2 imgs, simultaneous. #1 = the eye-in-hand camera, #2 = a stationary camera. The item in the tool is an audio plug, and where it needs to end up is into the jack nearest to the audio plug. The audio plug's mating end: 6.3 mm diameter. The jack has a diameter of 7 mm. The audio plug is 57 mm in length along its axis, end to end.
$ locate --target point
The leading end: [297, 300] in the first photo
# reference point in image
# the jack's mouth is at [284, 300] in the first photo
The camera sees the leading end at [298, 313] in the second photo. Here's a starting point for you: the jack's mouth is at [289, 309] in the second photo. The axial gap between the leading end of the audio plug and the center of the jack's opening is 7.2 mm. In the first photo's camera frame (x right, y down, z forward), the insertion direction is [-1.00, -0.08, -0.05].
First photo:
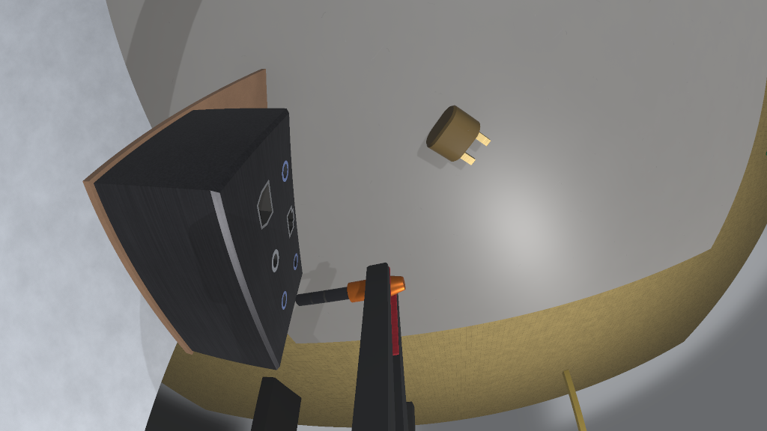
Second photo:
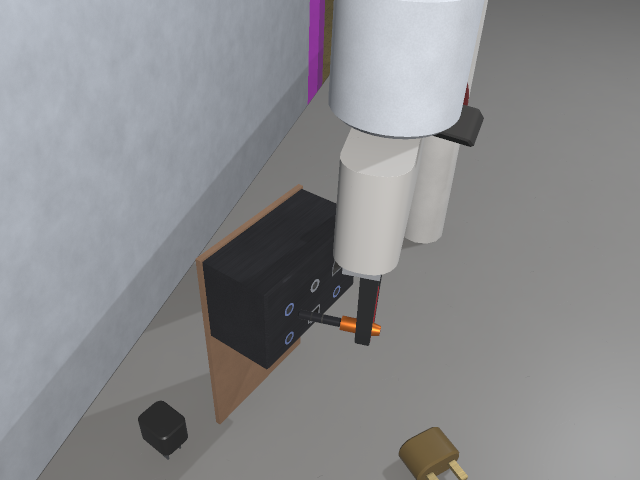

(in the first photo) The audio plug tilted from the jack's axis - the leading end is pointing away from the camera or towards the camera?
away
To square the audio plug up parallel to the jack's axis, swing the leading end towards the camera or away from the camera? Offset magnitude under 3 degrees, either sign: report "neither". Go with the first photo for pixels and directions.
towards
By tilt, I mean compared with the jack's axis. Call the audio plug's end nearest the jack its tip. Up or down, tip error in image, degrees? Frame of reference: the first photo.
Down 12.7°
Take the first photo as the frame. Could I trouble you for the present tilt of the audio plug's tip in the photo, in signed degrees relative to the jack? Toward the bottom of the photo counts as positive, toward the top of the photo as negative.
+12.7°
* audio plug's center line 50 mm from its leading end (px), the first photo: [390, 285]
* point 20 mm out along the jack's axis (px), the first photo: [321, 304]
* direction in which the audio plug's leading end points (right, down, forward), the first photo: [-0.96, 0.22, 0.16]
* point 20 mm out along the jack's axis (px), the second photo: [312, 322]
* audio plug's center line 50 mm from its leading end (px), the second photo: [370, 328]
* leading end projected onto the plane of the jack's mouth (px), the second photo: [290, 309]
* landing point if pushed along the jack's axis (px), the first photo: [284, 298]
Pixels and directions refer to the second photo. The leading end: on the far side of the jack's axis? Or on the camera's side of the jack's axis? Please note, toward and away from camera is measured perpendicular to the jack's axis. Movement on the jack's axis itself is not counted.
far side
